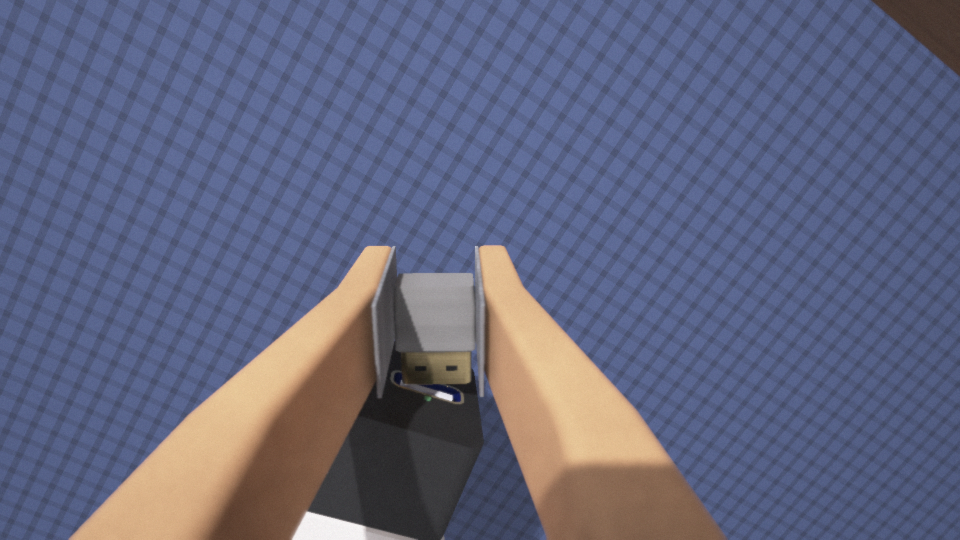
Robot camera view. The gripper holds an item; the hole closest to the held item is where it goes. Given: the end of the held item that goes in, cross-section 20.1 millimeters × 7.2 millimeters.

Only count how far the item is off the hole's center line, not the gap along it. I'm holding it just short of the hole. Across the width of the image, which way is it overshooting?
To the right.
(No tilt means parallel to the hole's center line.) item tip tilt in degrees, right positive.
20
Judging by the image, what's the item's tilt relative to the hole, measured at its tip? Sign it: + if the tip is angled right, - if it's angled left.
20°
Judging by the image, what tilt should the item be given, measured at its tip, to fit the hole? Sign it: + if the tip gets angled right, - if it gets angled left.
-20°
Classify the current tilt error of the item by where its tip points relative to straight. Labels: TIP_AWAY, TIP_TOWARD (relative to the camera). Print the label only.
TIP_AWAY
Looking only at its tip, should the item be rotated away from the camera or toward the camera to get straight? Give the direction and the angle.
Toward the camera, 7°
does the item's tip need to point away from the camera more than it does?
no
